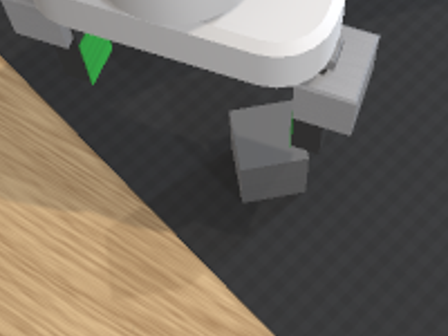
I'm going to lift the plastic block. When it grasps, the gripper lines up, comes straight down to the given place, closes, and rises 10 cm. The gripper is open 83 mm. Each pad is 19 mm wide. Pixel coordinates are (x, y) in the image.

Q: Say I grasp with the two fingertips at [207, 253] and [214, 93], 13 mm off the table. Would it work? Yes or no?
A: No
